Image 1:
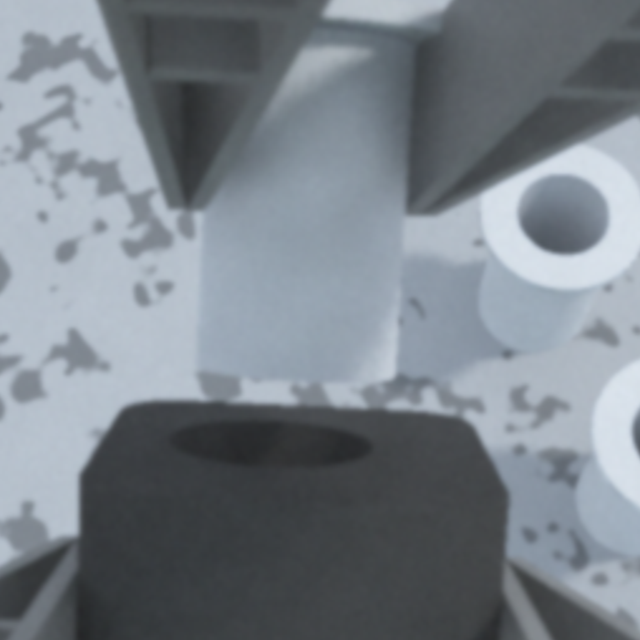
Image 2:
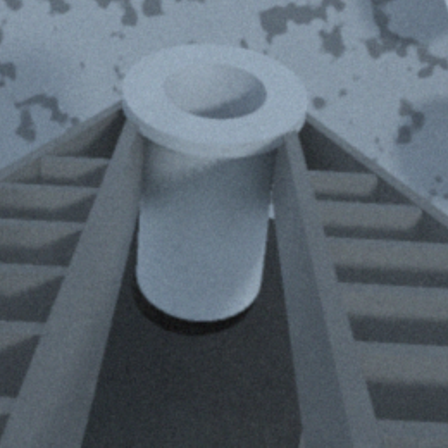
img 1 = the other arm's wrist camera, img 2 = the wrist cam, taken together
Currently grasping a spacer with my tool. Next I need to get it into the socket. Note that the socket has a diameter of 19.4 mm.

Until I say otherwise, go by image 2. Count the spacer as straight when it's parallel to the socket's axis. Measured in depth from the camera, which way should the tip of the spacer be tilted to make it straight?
Away from the camera

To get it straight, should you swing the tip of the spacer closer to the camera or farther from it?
farther

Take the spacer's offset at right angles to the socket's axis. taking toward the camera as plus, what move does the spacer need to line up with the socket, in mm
-5.2 mm

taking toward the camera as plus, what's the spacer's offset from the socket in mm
+5.2 mm

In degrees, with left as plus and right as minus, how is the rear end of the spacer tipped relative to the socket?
-1.6°

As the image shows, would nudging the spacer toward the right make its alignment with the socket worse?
Yes

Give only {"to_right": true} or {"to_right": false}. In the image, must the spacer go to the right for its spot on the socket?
{"to_right": false}

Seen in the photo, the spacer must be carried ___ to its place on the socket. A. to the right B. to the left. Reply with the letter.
B
